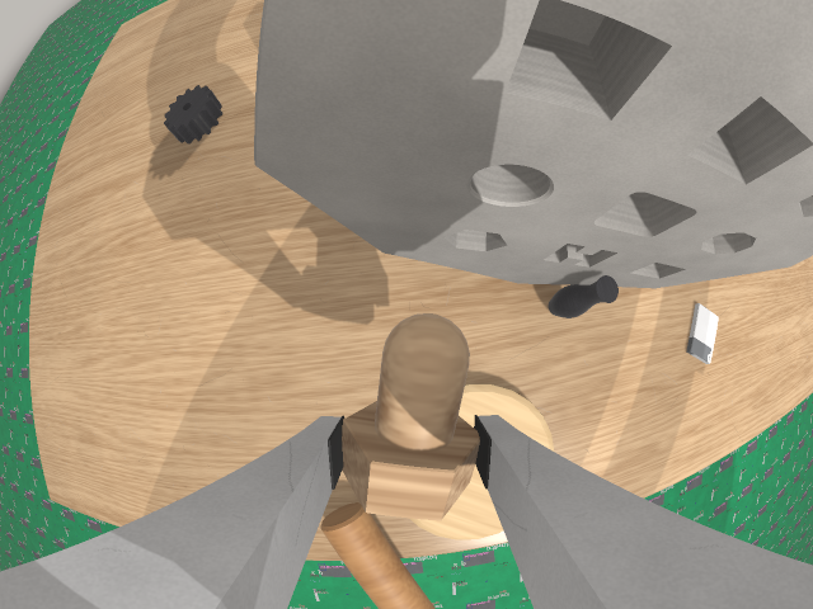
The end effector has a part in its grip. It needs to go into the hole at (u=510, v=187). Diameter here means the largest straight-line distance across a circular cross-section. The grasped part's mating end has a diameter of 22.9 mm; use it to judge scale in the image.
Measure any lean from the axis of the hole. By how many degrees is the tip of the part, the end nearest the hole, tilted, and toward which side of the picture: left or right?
6° to the right

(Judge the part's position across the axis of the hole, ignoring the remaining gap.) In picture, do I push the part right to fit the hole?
Yes

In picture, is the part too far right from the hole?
No

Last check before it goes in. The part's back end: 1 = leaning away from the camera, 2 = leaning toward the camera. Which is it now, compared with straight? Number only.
1
